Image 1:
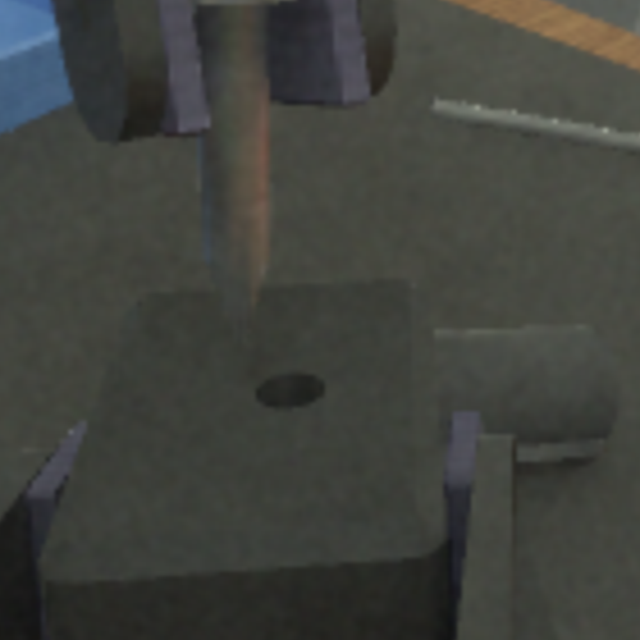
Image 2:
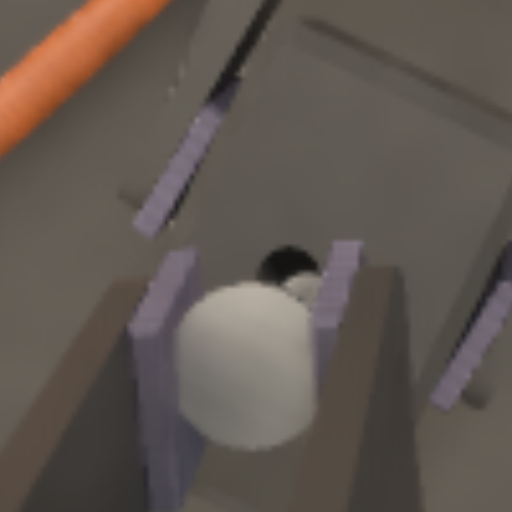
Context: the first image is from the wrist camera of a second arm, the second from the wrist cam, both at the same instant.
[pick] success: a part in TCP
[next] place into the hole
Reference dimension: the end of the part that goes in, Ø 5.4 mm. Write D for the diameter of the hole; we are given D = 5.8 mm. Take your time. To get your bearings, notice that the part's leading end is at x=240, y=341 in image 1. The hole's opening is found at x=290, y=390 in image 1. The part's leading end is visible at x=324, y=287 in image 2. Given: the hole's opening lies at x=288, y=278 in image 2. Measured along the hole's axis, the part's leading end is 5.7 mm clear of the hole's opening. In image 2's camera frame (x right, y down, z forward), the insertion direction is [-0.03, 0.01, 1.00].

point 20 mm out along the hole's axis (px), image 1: x=269, y=164
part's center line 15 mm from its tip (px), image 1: x=234, y=164
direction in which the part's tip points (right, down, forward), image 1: [-0.04, 0.94, 0.34]
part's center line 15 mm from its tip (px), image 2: x=290, y=323
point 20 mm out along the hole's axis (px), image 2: x=256, y=323
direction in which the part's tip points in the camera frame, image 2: [0.04, 0.01, 1.00]
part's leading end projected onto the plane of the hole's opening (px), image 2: x=331, y=275
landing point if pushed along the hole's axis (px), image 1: x=246, y=404
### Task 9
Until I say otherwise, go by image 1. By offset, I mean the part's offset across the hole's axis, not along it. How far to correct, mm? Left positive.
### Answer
-3.6 mm
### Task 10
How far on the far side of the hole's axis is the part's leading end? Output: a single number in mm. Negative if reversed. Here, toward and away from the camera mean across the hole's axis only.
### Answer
-1.5
